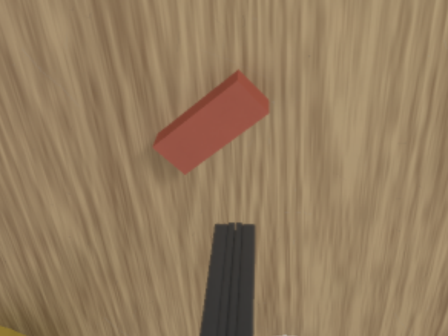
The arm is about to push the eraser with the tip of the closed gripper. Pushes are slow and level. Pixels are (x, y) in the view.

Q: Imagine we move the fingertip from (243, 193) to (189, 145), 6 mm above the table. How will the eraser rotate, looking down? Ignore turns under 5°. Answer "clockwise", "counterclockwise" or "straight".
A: clockwise
